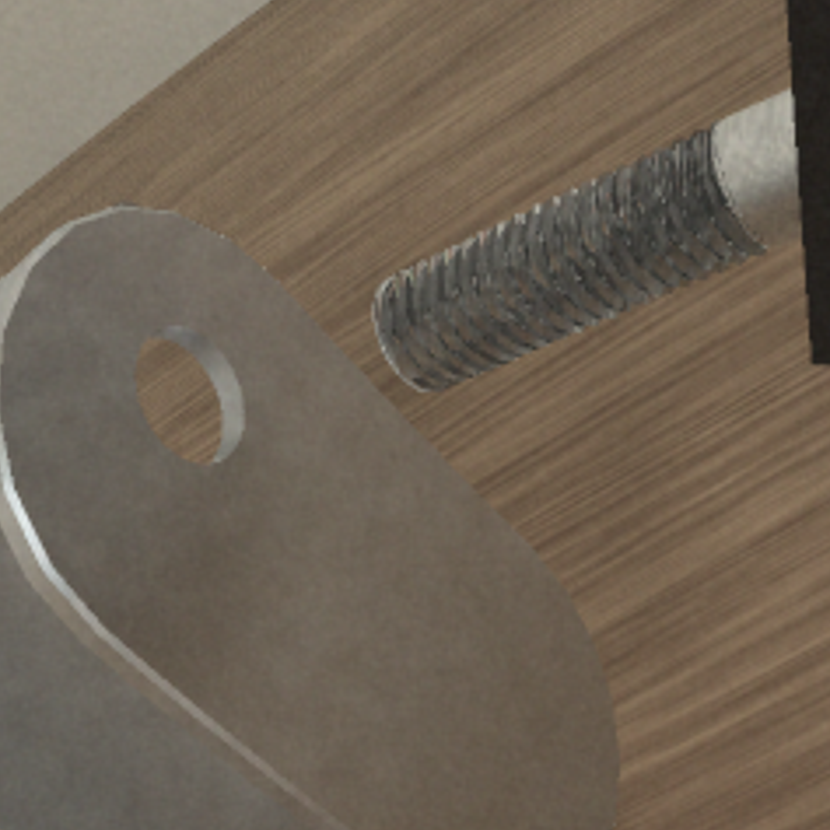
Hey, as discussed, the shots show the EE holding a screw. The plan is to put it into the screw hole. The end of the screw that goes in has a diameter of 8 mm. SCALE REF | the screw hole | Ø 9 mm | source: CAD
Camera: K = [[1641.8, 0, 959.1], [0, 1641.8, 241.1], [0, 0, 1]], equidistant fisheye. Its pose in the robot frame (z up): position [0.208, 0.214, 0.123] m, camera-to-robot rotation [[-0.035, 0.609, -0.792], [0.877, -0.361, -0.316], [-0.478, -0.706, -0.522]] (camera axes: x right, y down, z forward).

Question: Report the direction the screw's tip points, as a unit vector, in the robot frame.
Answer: [0.03, -1.00, 0.03]
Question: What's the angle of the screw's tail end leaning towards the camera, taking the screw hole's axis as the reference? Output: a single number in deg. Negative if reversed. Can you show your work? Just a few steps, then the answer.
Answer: Tip at [412, 335]
20 mm back along its center line: [677, 215]
If it were straight, that would be at [670, 215]
The difference has a component of 7.0 px away from the camera
At about 8.1 px/mm, that's 7.0 / 8.1 = 0.9 mm
Its tail end leans asin(0.9 / 20) = 3° that way, so its tip points towards the camera
=> -3
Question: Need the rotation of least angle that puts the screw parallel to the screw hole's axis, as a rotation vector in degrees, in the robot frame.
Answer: [2, 0, -2]
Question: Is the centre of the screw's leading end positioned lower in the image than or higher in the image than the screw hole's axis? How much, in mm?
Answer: lower, 2.7 mm
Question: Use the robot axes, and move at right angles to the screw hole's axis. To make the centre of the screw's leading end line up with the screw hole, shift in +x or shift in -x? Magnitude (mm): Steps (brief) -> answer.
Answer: Move down in the image ≈ -2.7 mm, along [0.46, 0.00, -0.89]
Move away from the camera ≈ -8.1 mm, along [-0.89, 0.00, -0.46]
x: -2.7 × 0.46 + -8.1 × -0.89 = 6.0 mm
=> +x, 6.0 mm
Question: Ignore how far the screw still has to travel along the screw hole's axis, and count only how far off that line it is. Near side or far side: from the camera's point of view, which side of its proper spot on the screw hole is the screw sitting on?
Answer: Far side
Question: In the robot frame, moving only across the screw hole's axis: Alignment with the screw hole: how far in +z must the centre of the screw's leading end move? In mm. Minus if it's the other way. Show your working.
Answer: Move down in the image ≈ -2.7 mm, along [0.46, 0.00, -0.89]
Move away from the camera ≈ -8.1 mm, along [-0.89, 0.00, -0.46]
z: -2.7 × -0.89 + -8.1 × -0.46 = 6.1 mm
=> 6.1
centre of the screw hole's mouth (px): [191, 394]
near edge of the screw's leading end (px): [380, 351]
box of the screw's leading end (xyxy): [370, 277, 451, 393]
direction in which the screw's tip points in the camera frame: [-0.89, 0.36, 0.27]
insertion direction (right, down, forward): [-0.88, 0.36, 0.32]
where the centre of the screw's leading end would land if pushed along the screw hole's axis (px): [285, 395]
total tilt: 3°
